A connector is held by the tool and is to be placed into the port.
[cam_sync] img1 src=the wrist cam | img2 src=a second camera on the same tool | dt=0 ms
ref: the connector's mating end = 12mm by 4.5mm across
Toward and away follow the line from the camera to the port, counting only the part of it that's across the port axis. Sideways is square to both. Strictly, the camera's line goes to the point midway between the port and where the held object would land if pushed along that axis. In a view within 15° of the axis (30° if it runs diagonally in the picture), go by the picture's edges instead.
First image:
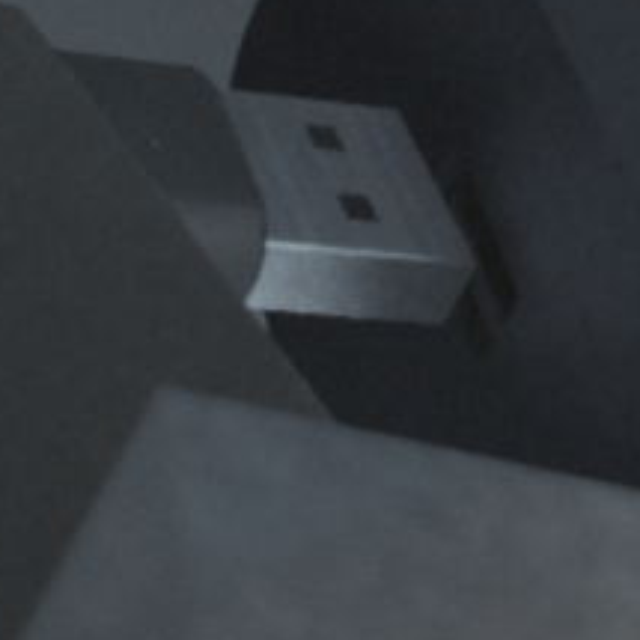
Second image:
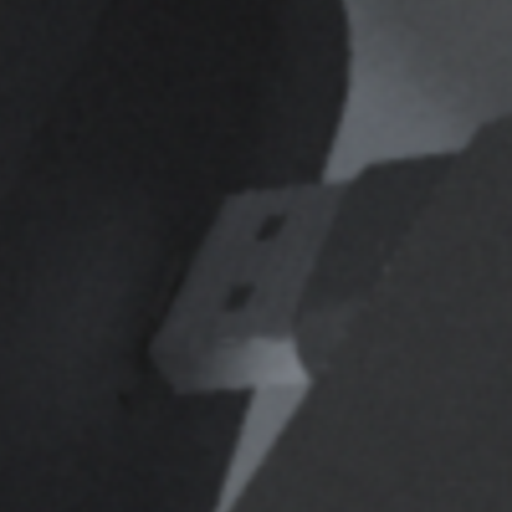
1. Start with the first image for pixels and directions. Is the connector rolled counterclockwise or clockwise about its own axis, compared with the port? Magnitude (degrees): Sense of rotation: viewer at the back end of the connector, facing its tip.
Clockwise, 1.5 deg
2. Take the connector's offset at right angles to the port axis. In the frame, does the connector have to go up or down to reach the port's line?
It has to go down in the frame.
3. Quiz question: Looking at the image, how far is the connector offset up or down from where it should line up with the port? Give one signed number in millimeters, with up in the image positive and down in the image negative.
+1.3 mm
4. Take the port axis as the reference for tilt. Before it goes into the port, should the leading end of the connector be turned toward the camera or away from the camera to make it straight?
toward
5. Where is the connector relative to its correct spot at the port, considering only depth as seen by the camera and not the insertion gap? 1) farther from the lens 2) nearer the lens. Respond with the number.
1
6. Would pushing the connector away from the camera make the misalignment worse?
Yes
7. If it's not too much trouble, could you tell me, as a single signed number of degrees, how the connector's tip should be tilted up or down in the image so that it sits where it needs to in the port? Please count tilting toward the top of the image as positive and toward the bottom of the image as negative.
-5.9°
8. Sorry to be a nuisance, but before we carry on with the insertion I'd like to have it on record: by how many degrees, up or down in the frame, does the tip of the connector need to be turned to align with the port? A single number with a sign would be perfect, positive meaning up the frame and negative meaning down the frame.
-5.9°
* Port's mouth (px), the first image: (466, 250)
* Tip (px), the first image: (421, 214)
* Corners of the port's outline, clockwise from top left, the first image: (455, 142), (521, 299), (477, 366), (417, 206)
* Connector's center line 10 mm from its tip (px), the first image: (249, 196)
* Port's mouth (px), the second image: (167, 330)
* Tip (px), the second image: (202, 290)
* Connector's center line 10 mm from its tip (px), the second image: (322, 276)
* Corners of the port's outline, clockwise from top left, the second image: (184, 228), (212, 270), (148, 442), (116, 398)
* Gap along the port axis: 1.8 mm
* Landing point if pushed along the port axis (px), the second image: (179, 295)
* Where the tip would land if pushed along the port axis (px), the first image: (452, 221)
